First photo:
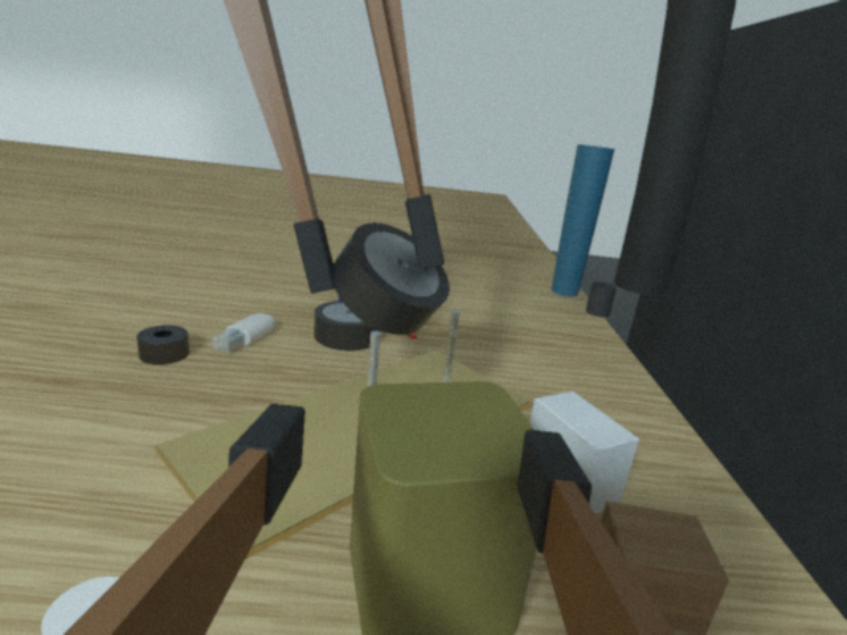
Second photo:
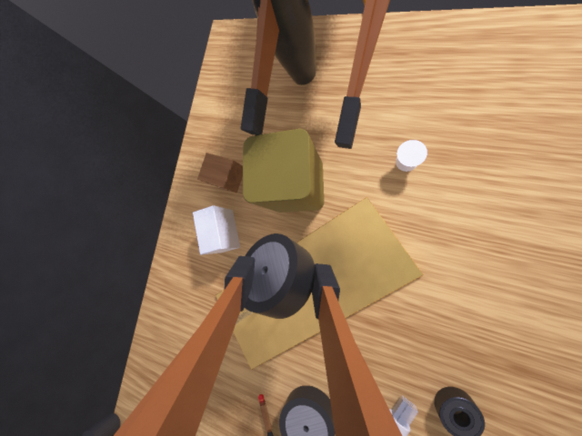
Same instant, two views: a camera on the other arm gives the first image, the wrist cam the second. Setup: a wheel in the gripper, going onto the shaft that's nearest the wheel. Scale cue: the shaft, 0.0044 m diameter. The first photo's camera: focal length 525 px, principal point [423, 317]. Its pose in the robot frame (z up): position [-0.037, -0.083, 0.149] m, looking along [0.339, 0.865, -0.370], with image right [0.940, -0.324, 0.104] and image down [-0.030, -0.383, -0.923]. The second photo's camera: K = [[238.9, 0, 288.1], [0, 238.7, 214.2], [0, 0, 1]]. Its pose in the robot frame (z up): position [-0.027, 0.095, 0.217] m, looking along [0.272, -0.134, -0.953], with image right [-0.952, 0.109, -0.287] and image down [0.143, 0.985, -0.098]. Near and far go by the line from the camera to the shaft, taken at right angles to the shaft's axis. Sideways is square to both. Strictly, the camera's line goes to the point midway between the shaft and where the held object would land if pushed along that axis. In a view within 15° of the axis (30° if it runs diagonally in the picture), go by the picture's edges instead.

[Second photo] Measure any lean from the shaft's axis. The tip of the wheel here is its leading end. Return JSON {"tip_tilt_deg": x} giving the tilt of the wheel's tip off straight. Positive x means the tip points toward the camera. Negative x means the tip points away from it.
{"tip_tilt_deg": 8}
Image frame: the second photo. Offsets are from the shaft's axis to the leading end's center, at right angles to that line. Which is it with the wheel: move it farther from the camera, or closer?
Move it farther from the camera, 4.8 mm.
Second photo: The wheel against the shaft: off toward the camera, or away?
toward the camera
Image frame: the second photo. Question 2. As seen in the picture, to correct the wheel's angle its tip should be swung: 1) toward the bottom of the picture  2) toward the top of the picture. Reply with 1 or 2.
2
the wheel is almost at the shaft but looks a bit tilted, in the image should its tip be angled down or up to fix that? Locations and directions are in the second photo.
its tip should be angled up.
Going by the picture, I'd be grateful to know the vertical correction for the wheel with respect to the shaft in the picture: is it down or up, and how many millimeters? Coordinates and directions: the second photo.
Down, 6.1 mm
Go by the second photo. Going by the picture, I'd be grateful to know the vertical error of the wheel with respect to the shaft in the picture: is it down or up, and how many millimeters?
Up, 6.1 mm
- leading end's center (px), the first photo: [380, 293]
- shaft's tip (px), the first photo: [375, 333]
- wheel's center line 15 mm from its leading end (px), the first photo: [398, 268]
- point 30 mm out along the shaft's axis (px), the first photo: [381, 267]
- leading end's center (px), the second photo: [284, 279]
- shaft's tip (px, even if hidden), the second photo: [292, 285]
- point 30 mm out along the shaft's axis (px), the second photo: [278, 295]
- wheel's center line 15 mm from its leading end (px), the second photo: [268, 271]
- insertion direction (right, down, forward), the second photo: [0.29, 0.10, 0.95]
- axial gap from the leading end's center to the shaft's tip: 21.6 mm
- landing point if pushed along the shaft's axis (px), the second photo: [294, 274]
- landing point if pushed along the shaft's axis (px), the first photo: [376, 340]
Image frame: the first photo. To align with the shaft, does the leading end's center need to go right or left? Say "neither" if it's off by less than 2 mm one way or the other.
neither
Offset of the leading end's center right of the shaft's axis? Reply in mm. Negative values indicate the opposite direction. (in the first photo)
0.4
